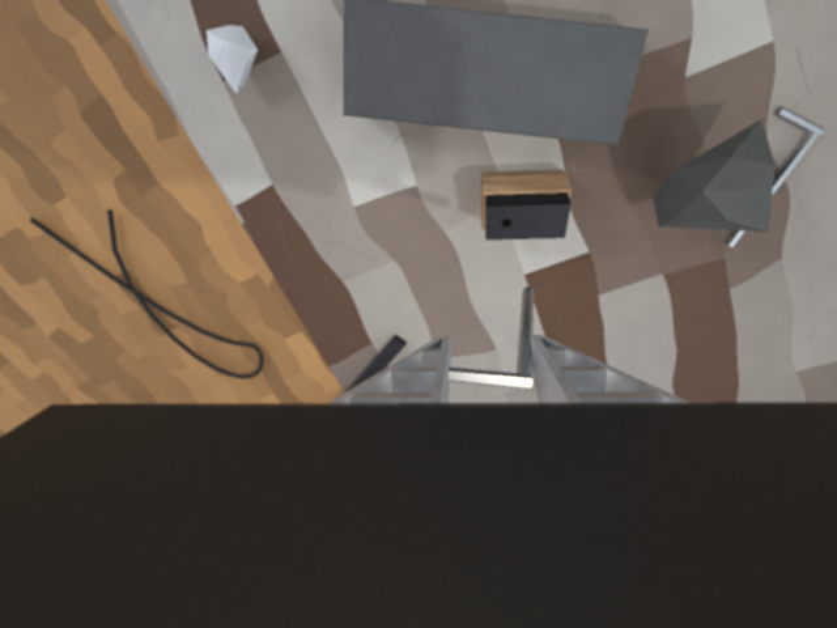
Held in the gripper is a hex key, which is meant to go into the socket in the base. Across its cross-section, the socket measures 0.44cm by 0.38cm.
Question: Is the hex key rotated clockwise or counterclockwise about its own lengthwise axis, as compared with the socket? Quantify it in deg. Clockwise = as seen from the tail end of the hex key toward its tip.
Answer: Unclear from this view: probably between 25° clockwise and 14° counterclockwise. A closer look or another angle would help.
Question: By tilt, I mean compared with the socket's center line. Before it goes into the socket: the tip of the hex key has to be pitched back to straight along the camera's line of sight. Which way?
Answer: Toward the lens
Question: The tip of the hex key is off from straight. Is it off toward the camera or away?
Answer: away
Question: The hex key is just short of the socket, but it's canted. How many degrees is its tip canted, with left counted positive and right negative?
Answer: -5°
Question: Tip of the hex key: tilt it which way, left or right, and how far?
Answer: 5° to the left
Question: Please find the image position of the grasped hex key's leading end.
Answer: (528, 290)
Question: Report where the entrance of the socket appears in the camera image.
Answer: (506, 223)
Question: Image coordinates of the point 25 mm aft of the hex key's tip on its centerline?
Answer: (526, 328)
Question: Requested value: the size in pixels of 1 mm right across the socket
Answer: 2.7
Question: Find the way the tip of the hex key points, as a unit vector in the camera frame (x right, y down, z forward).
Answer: [0.19, -0.46, 0.87]
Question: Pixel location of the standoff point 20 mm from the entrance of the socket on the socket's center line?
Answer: (510, 257)
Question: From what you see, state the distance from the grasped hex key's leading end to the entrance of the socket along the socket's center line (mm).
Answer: 38 mm
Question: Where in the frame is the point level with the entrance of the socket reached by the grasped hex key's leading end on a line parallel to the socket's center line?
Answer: (518, 220)
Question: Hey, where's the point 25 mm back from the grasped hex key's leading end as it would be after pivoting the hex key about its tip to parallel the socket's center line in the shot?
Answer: (536, 351)
